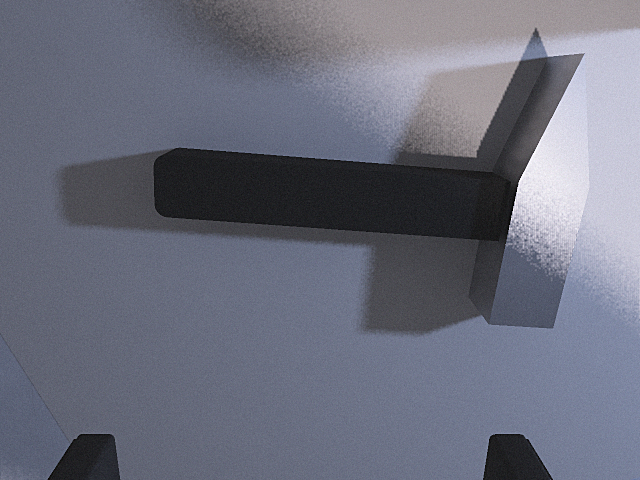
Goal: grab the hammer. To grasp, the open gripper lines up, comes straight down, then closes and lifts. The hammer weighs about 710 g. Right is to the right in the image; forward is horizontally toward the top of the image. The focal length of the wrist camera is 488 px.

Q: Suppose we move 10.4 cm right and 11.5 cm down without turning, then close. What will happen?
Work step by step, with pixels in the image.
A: Open fingertips: (447, 270) and (624, 272)
Their height above the table: 2.5 cm
Way in: clear.
The fingers overlap it by 0.5 cm from their tips.
Width at the pads: 2.9 cm
Once gripped, the pads press on it head-on.
Weight: about 710 g
Center of mass: (513, 216), 2.3 cm horizontally from the middle of where it's gripped
The pads can hold that.
Answer: It's held firmly, and lifts cleanly.

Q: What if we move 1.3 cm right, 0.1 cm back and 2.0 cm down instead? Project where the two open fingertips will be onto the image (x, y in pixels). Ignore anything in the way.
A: (197, 413) and (505, 414)

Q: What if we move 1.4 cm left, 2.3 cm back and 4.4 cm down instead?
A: (136, 423) and (388, 423)

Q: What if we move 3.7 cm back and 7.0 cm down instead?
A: (199, 407) and (411, 407)

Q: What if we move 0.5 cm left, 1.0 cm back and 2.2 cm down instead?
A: (137, 438) and (435, 438)

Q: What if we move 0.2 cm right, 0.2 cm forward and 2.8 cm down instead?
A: (161, 387) and (455, 388)

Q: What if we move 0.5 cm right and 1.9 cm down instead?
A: (165, 413) and (476, 413)

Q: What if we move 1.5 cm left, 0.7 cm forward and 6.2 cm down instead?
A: (140, 313) and (379, 315)

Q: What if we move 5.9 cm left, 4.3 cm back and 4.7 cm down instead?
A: (10, 469) and (252, 469)
